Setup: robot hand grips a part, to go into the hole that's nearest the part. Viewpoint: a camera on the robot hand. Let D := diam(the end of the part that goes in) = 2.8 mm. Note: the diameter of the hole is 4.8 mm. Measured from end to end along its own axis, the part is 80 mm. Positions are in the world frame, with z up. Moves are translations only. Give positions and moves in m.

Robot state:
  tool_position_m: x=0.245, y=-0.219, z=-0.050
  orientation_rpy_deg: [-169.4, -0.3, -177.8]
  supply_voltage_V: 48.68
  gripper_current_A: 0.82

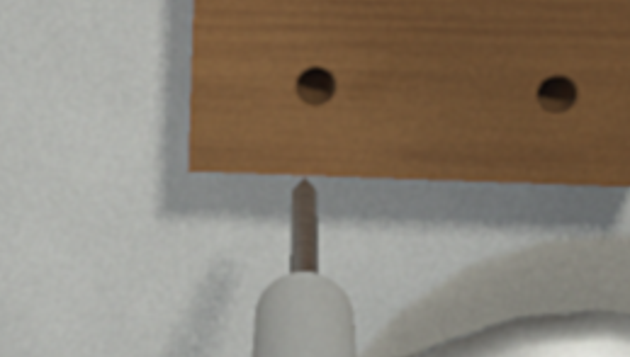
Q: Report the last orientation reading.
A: [-169.4, -0.3, -177.8]
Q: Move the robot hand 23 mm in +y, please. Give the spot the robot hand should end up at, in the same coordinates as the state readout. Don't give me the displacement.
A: x=0.245, y=-0.196, z=-0.050
